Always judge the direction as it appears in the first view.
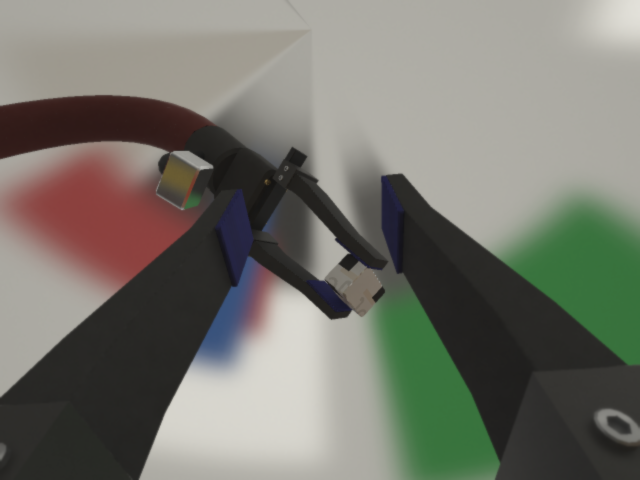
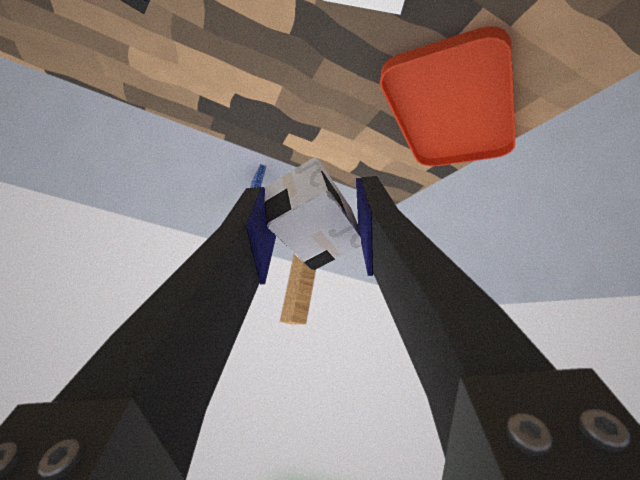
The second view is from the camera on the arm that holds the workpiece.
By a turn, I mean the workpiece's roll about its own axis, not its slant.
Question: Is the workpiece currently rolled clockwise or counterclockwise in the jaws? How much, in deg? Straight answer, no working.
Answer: 23 deg clockwise
